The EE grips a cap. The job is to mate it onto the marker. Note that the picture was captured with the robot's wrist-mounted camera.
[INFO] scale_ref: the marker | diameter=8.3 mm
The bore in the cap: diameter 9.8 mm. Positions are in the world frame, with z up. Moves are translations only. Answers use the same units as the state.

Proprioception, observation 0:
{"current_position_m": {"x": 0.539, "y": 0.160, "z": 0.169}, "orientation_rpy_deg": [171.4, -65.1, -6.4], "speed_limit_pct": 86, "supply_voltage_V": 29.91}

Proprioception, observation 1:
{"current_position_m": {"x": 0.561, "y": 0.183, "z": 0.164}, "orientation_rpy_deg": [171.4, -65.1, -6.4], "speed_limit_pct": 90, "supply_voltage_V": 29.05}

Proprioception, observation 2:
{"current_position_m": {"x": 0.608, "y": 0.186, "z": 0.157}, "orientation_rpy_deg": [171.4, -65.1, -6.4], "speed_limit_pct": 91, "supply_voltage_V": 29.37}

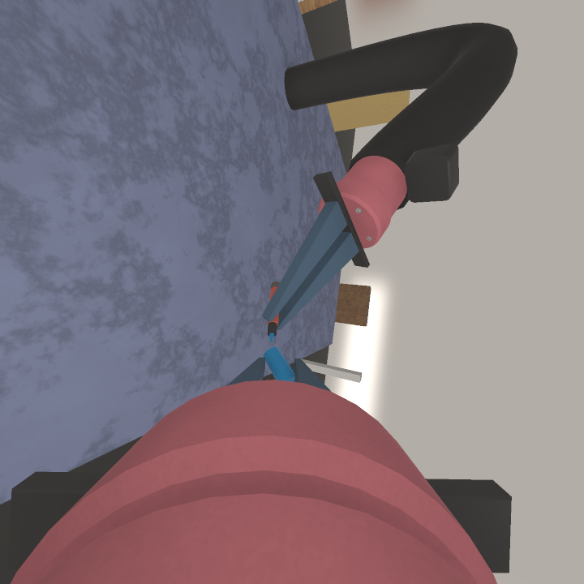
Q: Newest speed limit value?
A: 91%
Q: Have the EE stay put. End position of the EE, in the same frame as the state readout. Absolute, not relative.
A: {"x": 0.608, "y": 0.186, "z": 0.157}
